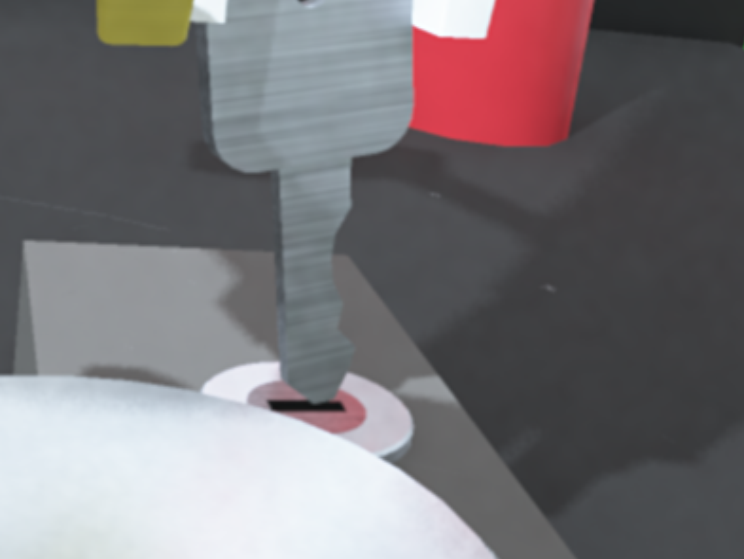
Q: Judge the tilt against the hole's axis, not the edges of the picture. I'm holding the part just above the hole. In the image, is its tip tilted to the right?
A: Yes

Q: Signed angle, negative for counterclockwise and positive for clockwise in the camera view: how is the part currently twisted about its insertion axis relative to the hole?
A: -11°

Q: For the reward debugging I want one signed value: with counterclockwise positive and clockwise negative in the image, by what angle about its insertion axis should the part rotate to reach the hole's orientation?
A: -11°

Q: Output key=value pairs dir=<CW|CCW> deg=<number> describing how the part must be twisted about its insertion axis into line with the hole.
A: dir=CW deg=11

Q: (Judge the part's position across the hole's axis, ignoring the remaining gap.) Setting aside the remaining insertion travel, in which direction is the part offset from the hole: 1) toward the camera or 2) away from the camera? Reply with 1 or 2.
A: 1

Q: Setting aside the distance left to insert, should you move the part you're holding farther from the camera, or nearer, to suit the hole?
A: Farther

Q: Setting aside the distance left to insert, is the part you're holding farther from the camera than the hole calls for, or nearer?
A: Nearer

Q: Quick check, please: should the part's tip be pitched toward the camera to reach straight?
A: Yes

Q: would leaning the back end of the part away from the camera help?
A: yes

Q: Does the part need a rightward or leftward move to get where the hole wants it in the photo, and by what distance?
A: Leftward, 1.4 mm

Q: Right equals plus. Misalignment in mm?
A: 1.4 mm
